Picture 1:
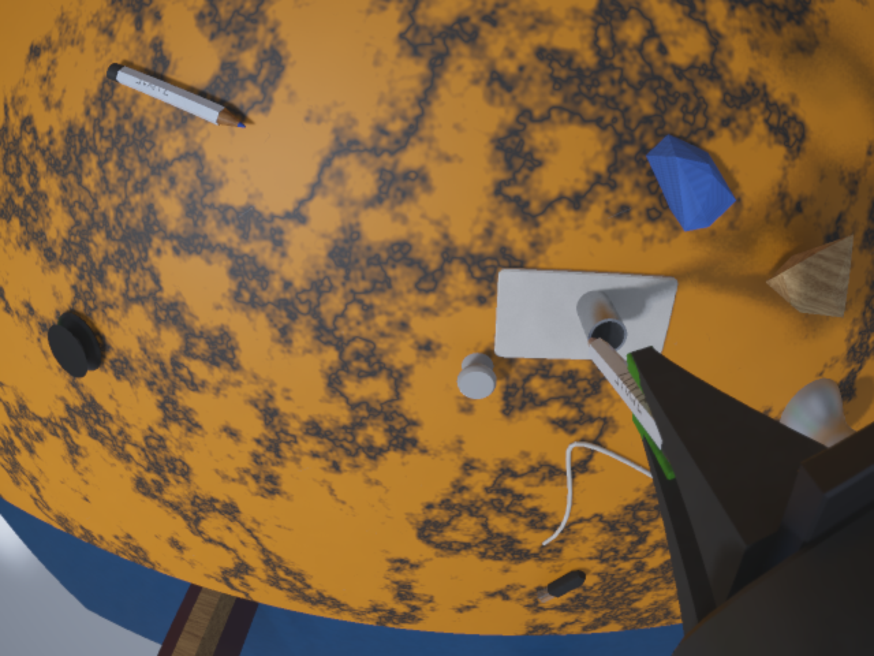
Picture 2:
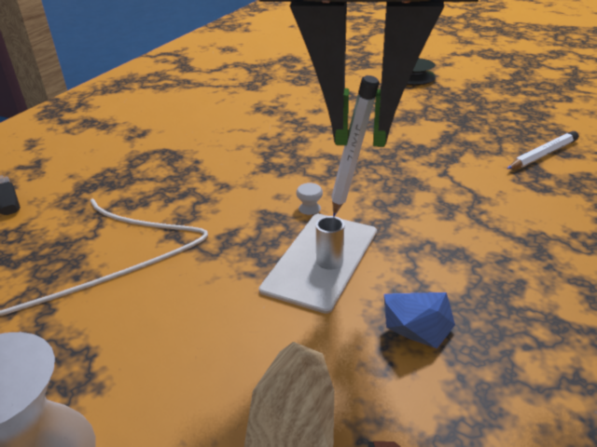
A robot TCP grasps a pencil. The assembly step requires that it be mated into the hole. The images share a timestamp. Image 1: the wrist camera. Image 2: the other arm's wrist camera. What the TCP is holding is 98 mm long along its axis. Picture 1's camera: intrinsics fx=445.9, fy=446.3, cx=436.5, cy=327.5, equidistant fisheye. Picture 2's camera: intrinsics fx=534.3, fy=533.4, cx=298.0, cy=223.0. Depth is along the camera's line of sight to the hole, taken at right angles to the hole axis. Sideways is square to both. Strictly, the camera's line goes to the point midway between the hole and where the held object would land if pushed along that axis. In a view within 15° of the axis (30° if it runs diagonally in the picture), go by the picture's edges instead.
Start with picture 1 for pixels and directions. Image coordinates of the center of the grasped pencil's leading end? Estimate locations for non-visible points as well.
[588, 338]
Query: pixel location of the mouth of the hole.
[607, 336]
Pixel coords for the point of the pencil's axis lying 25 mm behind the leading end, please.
[606, 358]
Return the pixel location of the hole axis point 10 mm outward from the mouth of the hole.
[613, 348]
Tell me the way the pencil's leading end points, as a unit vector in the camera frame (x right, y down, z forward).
[0.05, -0.28, 0.96]
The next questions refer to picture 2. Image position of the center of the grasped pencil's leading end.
[333, 216]
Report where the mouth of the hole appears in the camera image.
[330, 224]
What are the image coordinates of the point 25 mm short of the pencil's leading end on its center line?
[342, 186]
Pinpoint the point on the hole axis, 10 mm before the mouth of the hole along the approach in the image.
[330, 211]
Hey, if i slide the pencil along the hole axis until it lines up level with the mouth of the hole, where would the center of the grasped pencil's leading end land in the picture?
[333, 216]
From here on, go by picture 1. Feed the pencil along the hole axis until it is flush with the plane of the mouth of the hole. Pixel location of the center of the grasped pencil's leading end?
[588, 338]
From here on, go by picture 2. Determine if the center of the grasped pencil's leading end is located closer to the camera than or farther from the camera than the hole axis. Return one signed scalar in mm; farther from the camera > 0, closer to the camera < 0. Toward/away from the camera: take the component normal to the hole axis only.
8.4
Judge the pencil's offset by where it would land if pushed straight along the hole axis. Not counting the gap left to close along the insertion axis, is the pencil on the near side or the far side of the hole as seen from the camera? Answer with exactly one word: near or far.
far
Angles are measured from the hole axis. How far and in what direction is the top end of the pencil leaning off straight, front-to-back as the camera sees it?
7.7° toward the camera
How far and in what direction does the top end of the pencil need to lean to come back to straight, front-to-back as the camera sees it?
7.7° away from the camera
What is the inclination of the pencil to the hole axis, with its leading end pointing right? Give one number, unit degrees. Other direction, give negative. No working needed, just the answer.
-10.6
